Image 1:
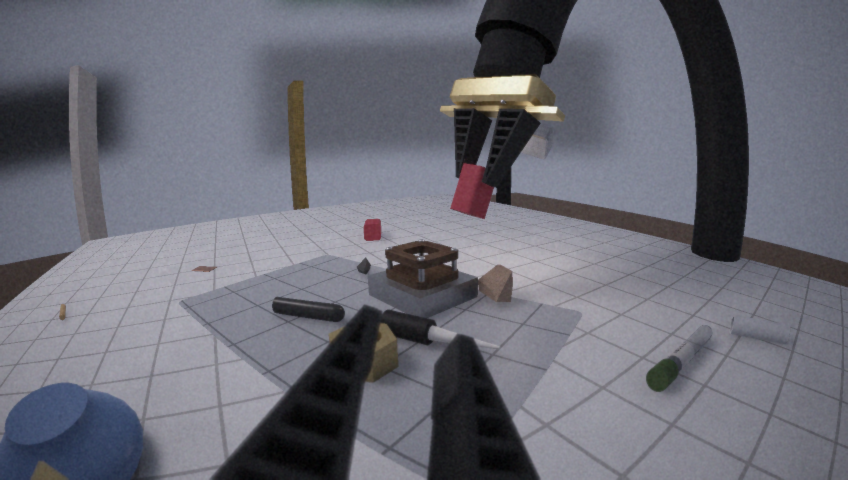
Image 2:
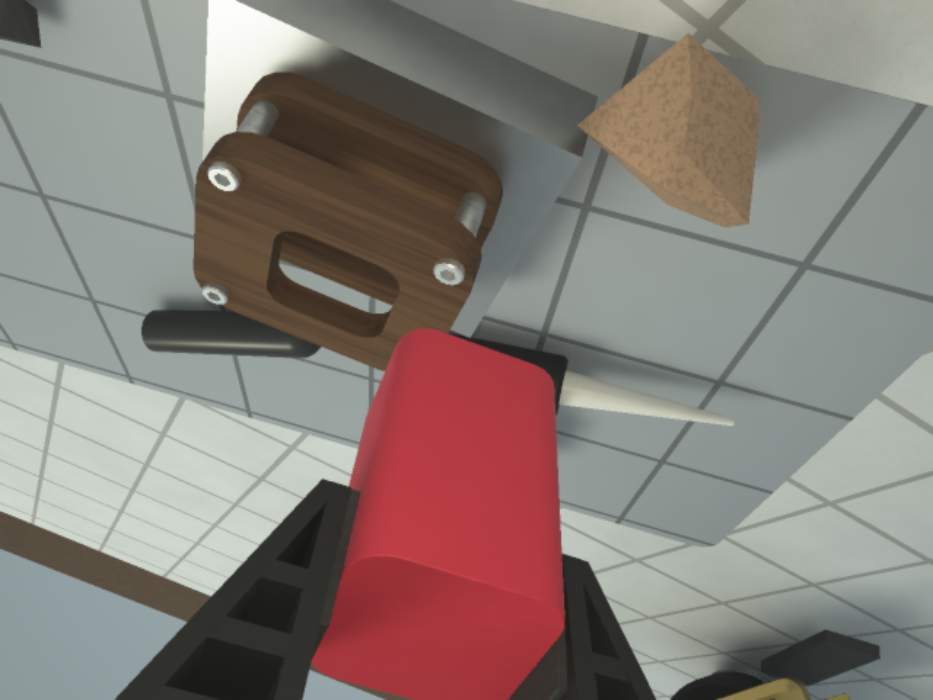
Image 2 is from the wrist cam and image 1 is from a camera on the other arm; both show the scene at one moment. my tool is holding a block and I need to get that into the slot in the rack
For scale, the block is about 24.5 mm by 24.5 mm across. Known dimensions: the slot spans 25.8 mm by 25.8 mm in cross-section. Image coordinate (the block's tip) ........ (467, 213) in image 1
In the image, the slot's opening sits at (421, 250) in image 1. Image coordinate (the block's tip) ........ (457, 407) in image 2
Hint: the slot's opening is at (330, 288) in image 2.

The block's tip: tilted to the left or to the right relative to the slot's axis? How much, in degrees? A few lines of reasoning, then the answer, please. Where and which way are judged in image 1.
Tip at (467, 213)
30 mm back along its center line: (477, 180)
If it were straight, that would be at (467, 178)
The difference has a component of 10.8 px to the right
At about 1.19 px/mm, that's 10.8 / 1.19 = 9.1 mm
Its back end leans asin(9.1 / 30) = 18° that way, so its tip points to the left
=> 18° left

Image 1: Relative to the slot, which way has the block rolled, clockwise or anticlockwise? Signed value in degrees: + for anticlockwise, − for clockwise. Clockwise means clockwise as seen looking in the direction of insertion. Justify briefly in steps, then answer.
Across its tip, its midline runs from (457, 211) to (478, 216)
Matched to the slot, that would run from (457, 211) to (478, 216)
So it's rolled about 0°
=> 0

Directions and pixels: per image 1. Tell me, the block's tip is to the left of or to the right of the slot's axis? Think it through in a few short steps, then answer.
Tip at (467, 213), slot at (421, 250)
Gap along the axis ≈ 31.4 mm
Pushed straight in, it lands at (467, 249)
Its miss has a component of 46.0 px to the right
Scale that way ≈ 1.16 px/mm
Offset = 46.0 / 1.16 = 39.7 mm
=> Right

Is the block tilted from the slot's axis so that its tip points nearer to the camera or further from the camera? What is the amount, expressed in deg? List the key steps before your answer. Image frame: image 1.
If it were straight, the block would be seen about 80° from end-on
It's seen about 93° from end-on
Its back end leans 93 - 80 = 13° further from the camera, so its tip points nearer to the camera
=> 13° nearer
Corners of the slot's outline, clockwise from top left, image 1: (400, 250), (422, 245), (442, 250), (419, 256)
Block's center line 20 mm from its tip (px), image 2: (446, 506)
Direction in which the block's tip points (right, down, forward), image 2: [0.06, -0.59, 0.81]
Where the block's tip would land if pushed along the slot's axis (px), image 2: (503, 258)
